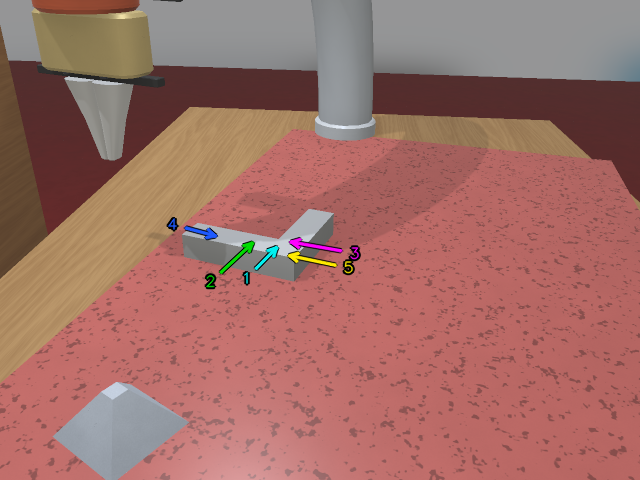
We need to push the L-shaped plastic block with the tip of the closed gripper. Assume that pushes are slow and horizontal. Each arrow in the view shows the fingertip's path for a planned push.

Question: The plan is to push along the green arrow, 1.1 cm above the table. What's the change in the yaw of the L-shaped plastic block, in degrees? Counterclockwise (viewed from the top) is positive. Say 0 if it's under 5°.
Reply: -13
